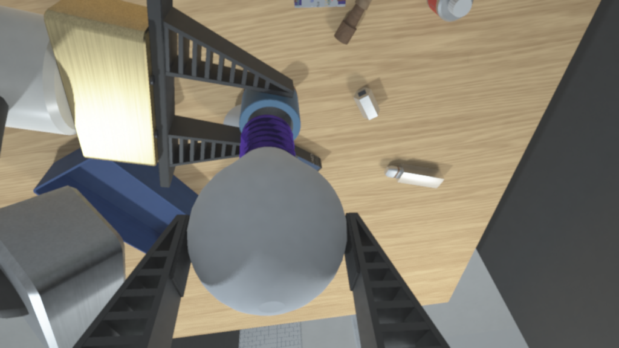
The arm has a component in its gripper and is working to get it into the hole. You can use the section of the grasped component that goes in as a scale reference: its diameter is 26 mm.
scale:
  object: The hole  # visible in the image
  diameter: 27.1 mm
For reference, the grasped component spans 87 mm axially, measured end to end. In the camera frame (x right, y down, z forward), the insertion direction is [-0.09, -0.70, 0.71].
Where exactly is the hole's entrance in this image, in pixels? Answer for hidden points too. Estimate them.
[270, 126]
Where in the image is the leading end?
[267, 134]
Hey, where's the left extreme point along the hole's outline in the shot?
[247, 125]
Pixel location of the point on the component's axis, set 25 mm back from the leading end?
[268, 168]
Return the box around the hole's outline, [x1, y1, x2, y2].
[247, 106, 293, 144]
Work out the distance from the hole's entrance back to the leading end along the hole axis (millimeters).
24.6
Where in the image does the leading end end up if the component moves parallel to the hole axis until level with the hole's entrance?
[267, 108]
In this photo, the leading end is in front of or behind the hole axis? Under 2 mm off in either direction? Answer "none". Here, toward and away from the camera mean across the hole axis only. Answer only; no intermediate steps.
In front
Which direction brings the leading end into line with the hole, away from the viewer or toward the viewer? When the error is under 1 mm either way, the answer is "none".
Away
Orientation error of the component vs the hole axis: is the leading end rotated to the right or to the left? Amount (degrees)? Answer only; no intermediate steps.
1° left
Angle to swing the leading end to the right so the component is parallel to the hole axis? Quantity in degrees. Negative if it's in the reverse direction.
1
